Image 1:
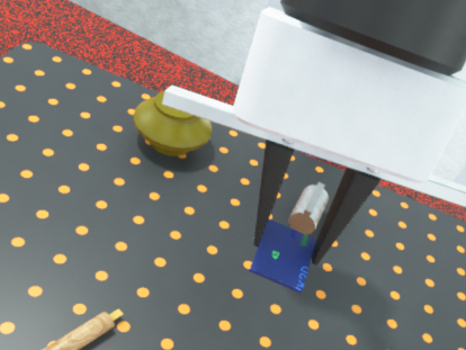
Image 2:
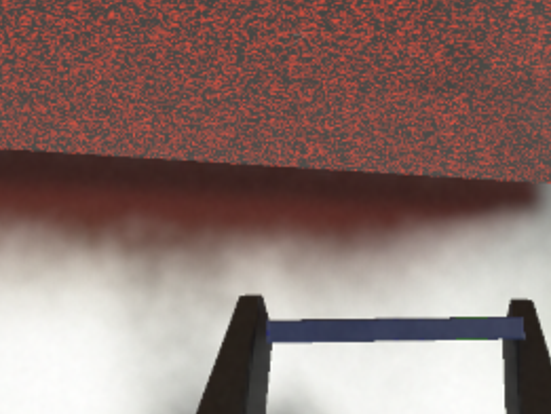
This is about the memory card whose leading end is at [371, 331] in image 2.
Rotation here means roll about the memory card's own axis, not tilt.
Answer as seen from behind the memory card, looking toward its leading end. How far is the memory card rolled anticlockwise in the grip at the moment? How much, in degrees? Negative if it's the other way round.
2
